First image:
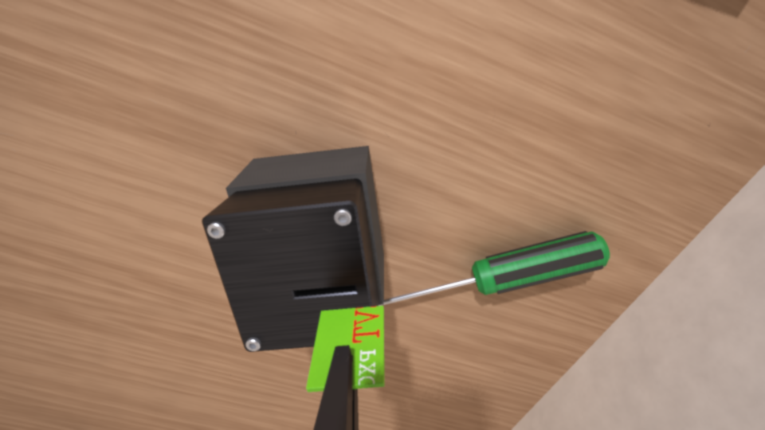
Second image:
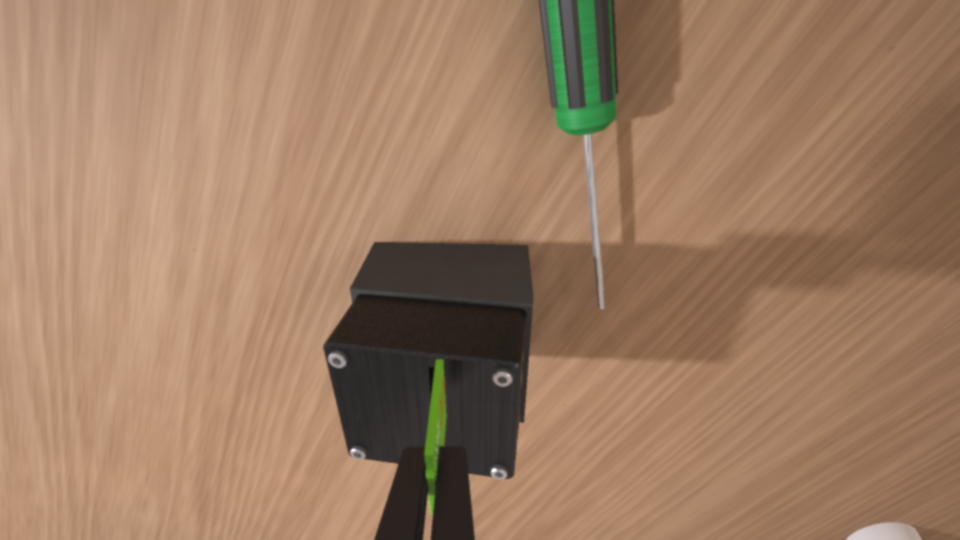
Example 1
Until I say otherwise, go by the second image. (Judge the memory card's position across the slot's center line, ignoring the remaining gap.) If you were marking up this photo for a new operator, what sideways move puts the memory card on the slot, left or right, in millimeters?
Left, 1.4 mm

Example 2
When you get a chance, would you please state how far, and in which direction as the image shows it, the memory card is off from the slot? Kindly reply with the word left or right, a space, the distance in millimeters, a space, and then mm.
right 1.4 mm

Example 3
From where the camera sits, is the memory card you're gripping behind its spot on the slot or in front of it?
In front

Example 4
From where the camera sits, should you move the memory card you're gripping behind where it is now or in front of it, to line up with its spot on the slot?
Behind

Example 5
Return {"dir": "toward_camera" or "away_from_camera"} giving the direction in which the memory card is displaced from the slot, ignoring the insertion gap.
{"dir": "toward_camera"}

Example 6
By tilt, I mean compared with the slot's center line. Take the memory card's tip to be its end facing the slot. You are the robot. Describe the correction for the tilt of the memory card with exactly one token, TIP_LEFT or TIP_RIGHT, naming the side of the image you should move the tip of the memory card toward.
TIP_RIGHT

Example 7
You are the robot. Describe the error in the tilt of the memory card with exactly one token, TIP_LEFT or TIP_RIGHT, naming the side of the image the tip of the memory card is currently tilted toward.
TIP_LEFT

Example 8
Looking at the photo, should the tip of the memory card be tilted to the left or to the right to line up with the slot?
To the right.
